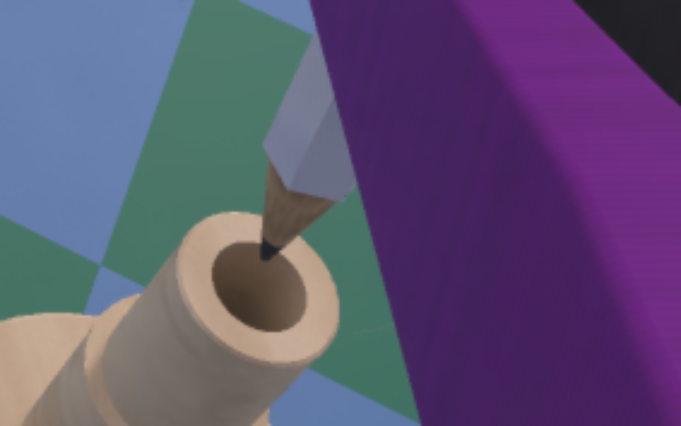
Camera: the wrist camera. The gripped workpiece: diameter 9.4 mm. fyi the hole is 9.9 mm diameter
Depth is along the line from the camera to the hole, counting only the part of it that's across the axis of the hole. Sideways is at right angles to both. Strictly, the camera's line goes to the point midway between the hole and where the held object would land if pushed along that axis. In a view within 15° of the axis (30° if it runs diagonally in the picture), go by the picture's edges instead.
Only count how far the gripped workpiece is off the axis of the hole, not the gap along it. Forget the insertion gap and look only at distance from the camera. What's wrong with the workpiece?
Too close to the camera.
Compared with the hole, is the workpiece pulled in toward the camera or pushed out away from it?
Pulled in
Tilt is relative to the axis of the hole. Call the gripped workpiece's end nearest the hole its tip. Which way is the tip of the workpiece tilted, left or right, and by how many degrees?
Right, 7 degrees
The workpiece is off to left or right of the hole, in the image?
Left
